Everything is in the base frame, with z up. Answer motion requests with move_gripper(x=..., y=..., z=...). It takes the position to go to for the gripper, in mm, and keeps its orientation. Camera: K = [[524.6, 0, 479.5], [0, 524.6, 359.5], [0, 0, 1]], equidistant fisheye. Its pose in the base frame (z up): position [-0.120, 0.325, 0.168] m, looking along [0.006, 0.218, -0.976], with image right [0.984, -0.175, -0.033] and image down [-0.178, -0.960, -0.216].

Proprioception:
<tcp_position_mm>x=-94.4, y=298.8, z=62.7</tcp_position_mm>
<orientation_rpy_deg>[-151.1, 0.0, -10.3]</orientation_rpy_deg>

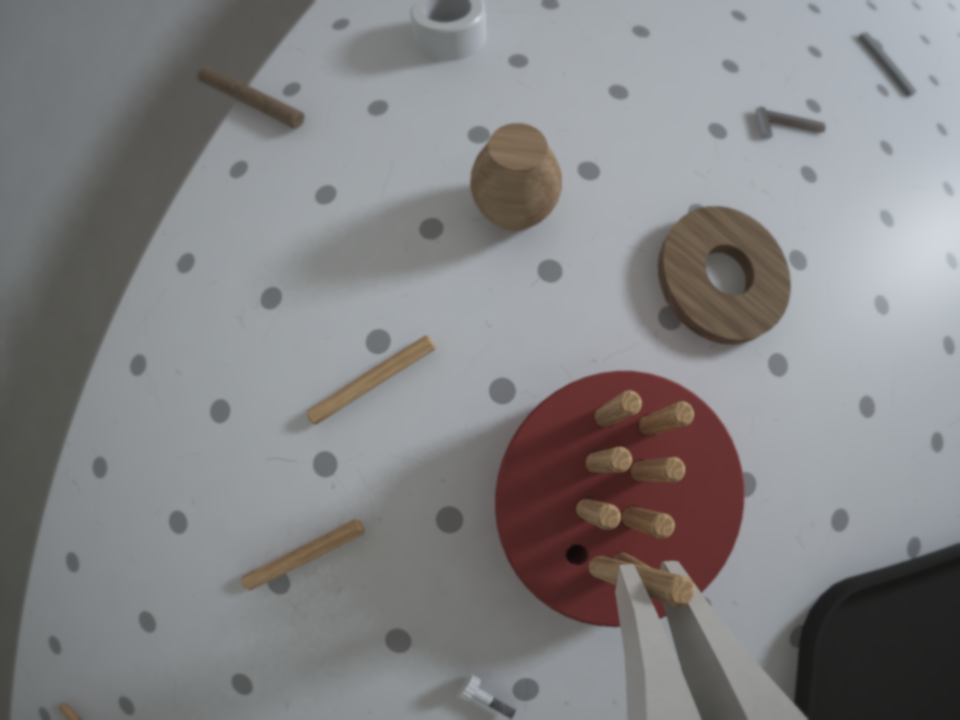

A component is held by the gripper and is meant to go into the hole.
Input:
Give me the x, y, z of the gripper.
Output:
x=-94.4, y=298.8, z=62.7
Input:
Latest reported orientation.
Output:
[-151.1, 0.0, -10.3]
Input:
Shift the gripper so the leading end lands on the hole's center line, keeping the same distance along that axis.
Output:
move_gripper(x=-98.5, y=301.6, z=62.7)
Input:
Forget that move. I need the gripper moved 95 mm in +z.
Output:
move_gripper(x=-94.4, y=298.8, z=157.7)
